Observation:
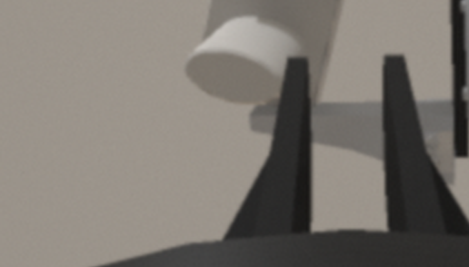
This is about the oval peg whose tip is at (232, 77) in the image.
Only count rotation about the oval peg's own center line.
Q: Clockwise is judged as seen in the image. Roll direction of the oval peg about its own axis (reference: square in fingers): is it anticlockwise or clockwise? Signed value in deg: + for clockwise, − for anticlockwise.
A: 16.0
